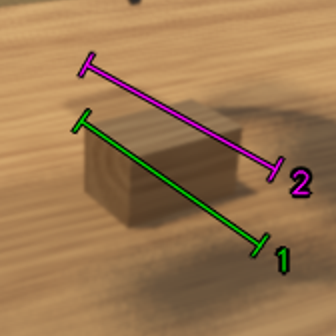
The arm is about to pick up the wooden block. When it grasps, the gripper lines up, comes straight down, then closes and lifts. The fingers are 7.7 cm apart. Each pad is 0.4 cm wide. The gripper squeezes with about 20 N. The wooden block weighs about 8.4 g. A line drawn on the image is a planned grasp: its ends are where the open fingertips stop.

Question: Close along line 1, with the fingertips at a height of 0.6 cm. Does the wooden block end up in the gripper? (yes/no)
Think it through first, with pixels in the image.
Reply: Open fingertips: (81, 121) and (260, 245)
Way in: clear.
The fingers overlap it by 1.3 cm from their tips.
Width at the pads: 2.0 cm
Once gripped, the pads press on it head-on.
Weight: about 8.4 g
Center of mass: (161, 160), 0.1 cm horizontally from the middle of where it's gripped
The pads can hold that.
Answer: yes
